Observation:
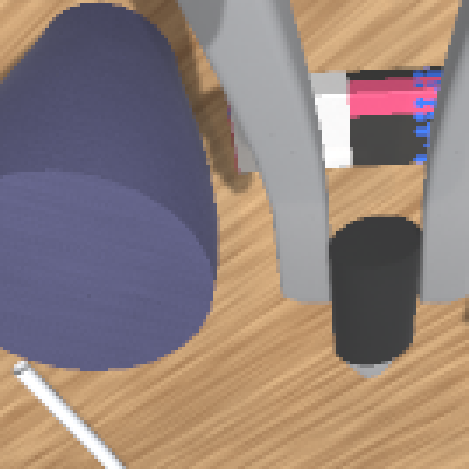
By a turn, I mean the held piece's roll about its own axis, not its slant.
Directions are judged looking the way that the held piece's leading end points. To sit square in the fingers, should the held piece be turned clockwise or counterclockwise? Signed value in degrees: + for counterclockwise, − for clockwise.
-16
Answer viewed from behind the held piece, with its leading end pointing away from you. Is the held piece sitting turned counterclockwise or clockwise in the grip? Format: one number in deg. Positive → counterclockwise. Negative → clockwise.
16
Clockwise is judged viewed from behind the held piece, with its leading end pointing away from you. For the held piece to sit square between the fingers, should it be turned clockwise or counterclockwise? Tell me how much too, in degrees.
clockwise, 16°
